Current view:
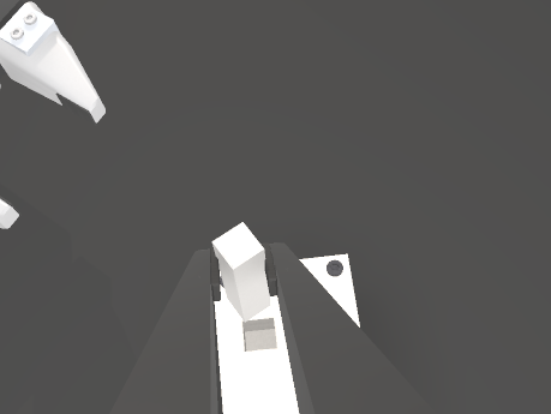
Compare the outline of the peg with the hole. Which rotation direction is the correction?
Clockwise
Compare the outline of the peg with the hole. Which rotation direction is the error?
Counterclockwise
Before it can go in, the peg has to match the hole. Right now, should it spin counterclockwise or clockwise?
clockwise
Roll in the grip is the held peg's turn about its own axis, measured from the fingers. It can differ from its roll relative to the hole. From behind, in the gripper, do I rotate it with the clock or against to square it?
with
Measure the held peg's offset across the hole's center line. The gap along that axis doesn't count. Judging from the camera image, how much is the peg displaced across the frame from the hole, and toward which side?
1.4 mm toward the left
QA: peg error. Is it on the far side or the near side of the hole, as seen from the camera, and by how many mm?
Far side, 3.4 mm
